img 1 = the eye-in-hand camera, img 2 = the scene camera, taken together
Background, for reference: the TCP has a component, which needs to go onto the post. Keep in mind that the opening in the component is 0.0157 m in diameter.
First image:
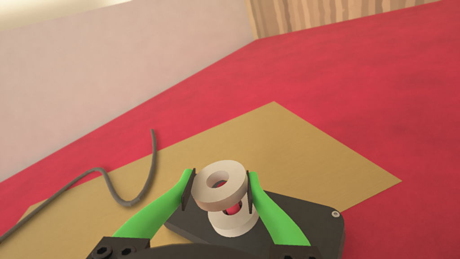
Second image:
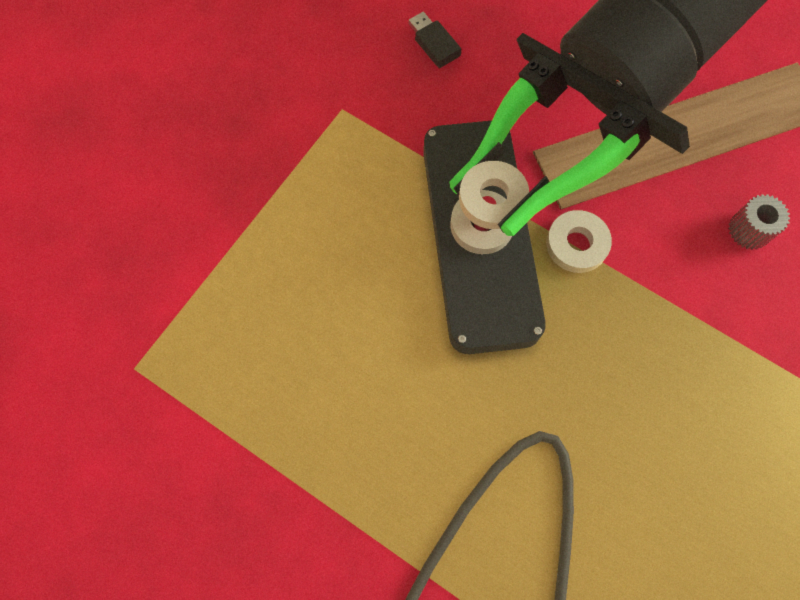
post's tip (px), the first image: (223, 187)
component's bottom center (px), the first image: (221, 188)
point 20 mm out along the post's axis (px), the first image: (213, 165)
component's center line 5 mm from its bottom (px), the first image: (219, 182)
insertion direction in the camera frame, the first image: [0.31, 0.83, 0.47]
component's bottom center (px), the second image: (492, 198)
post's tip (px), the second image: (487, 203)
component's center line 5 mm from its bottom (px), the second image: (493, 194)
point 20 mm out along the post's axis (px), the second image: (492, 186)
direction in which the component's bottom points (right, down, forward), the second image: [0.01, 0.32, 0.95]
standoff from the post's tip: 2.5 mm
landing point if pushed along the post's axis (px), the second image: (492, 200)
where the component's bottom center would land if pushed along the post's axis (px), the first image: (222, 190)
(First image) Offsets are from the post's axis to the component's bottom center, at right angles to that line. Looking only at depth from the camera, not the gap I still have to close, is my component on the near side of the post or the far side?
It's on the near side.
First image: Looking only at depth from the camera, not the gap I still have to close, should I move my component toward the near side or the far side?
Toward the far side.
